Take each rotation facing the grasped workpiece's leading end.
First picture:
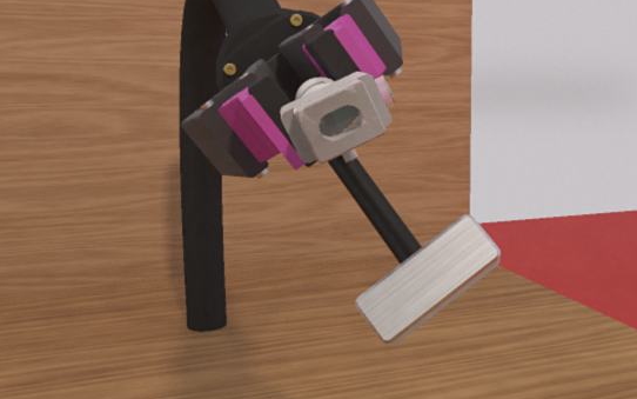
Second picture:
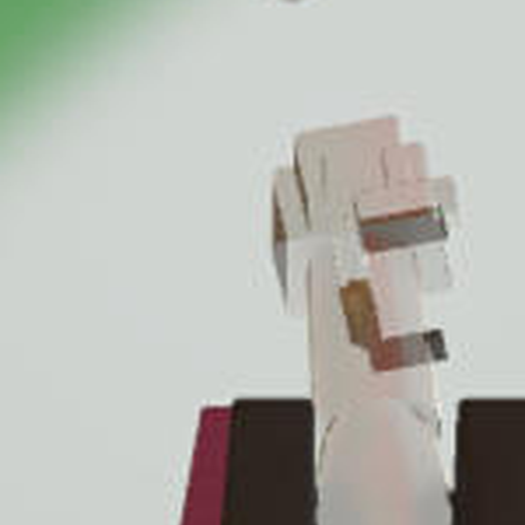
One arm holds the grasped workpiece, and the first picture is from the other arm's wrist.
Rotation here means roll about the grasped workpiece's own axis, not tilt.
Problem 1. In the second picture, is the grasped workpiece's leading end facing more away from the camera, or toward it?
away

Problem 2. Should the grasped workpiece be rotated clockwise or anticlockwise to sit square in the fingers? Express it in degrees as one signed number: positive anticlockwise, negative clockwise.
11

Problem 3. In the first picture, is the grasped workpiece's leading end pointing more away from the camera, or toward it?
toward

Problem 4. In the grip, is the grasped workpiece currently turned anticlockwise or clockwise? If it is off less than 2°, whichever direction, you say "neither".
clockwise
